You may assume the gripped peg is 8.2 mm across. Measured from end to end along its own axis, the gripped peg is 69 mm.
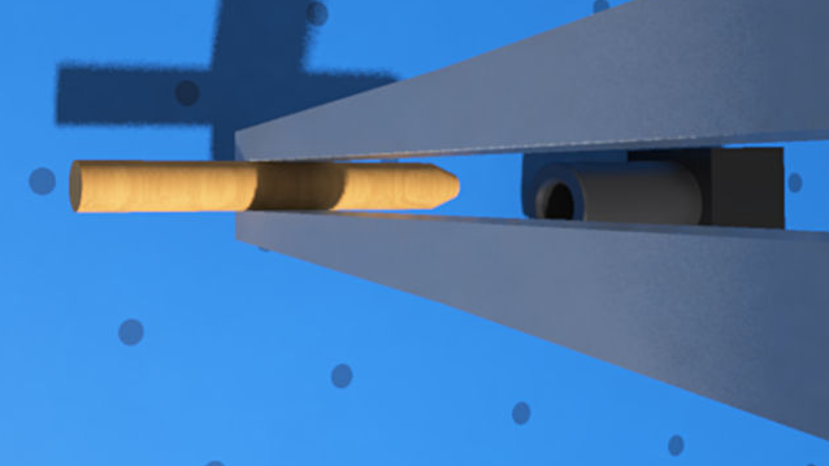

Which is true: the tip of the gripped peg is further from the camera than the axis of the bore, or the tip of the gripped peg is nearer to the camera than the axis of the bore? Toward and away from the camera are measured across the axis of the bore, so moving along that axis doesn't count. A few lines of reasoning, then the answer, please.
Tip at (452, 185), bore at (554, 206)
Gap along the axis ≈ 30.9 mm
Pushed straight in, it lands at (589, 182)
Its miss has a component of 35.1 px nearer to the camera
Scale that way ≈ 3.59 px/mm
Offset = 35.1 / 3.59 = 9.8 mm
So: nearer

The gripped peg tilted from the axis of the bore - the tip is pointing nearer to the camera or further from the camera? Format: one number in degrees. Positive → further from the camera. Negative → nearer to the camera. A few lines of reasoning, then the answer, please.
If it were straight, the gripped peg would be seen about 55° from end-on
It's seen about 56° from end-on
Its rear end leans 56 - 55 = 1° further from the camera, so its tip points nearer to the camera
So: -1

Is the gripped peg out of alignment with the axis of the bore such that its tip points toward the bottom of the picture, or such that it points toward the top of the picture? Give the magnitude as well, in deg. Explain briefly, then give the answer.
Tip at (452, 185)
50 mm back along its center line: (189, 185)
If it were straight, that would be at (192, 191)
The difference has a component of 5.7 px toward the top of the picture
At about 6.23 px/mm, that's 5.7 / 6.23 = 0.9 mm
Its rear end leans asin(0.9 / 50) = 1° that way, so its tip points toward the bottom of the picture
So: down, 1°

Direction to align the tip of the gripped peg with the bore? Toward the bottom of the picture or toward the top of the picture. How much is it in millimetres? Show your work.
Tip at (452, 185), bore at (554, 206)
Gap along the axis ≈ 30.9 mm
Pushed straight in, it lands at (589, 182)
Its miss has a component of 22.7 px toward the top of the picture
Scale that way ≈ 5.17 px/mm
Offset = 22.7 / 5.17 = 4.4 mm
So: down, 4.4 mm

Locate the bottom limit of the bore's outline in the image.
(555, 230)

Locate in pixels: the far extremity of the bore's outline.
(538, 206)

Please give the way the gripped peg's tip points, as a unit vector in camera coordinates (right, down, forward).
[0.93, 0.00, 0.38]

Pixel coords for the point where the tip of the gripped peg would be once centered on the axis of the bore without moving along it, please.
(422, 210)
